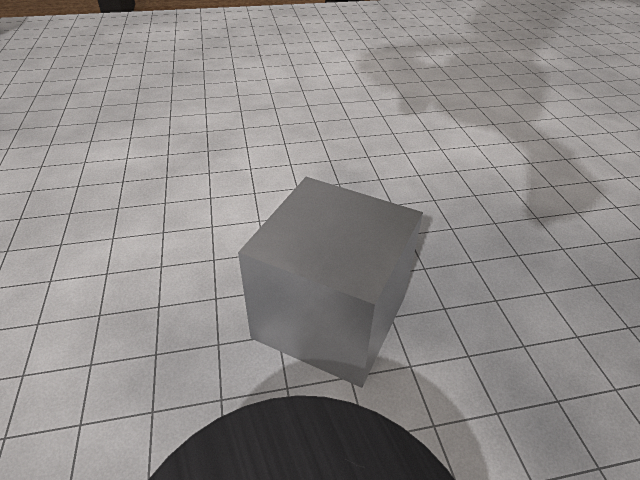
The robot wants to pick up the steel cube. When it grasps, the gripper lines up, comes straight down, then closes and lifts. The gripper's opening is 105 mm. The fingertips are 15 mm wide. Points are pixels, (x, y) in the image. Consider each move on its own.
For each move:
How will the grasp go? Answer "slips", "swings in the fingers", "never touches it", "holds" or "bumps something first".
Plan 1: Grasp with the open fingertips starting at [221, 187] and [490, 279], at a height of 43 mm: holds
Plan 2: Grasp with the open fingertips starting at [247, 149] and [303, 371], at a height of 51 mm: never touches it
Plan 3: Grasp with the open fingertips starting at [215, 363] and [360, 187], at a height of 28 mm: holds
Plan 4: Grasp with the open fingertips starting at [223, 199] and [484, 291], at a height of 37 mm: holds
